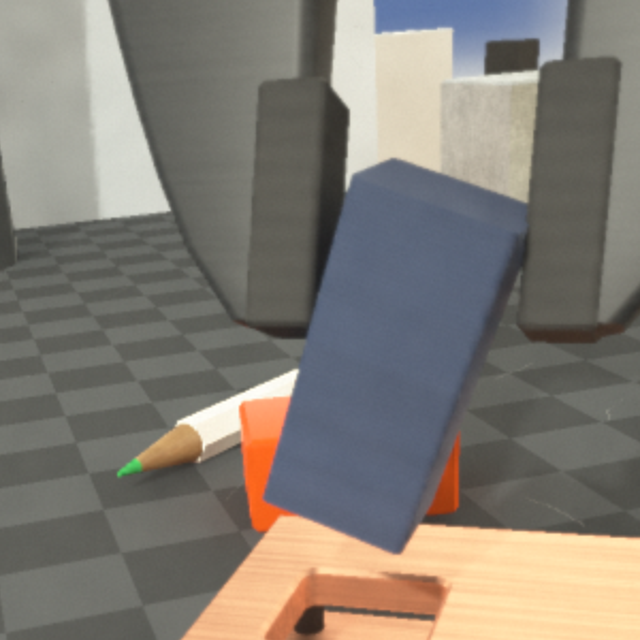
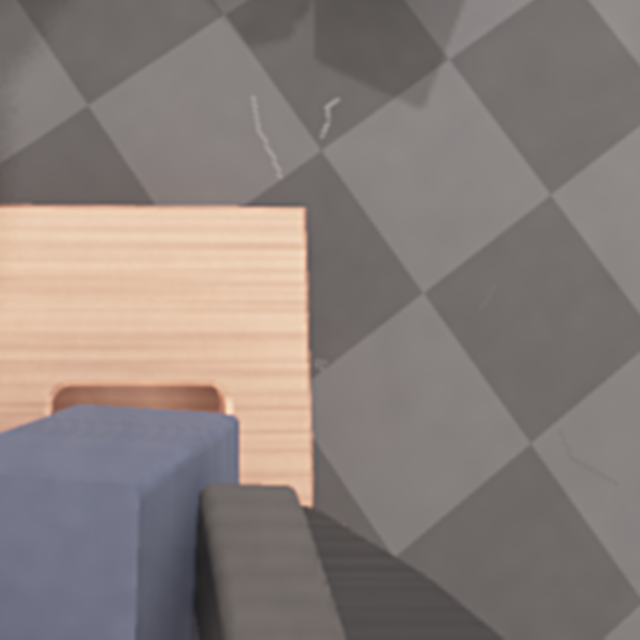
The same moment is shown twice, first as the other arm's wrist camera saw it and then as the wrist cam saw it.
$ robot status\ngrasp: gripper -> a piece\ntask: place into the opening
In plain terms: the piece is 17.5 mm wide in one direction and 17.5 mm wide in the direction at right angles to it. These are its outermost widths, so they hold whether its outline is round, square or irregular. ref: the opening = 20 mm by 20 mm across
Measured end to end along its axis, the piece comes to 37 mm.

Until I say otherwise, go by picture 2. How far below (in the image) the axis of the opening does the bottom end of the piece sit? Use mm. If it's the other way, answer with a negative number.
-0.3

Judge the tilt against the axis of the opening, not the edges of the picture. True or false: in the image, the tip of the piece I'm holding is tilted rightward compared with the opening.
True

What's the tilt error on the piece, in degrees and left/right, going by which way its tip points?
19° right

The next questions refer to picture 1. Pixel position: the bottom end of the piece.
(350, 500)

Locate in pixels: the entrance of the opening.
(357, 607)

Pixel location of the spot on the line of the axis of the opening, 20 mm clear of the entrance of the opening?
(351, 460)

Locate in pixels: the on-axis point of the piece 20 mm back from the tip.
(401, 345)

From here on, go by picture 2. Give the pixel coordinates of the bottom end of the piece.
(151, 503)

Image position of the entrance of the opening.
(138, 480)

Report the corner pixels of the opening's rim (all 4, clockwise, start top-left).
(51, 385), (226, 385), (228, 577), (45, 581)

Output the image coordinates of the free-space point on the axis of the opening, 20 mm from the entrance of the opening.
(152, 518)

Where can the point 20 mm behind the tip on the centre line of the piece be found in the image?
(86, 555)

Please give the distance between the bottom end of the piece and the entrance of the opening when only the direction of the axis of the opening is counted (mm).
14.9

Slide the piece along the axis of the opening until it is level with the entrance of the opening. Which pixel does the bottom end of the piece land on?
(141, 476)

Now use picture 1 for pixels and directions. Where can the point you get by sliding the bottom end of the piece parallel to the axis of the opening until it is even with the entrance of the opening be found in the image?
(355, 608)
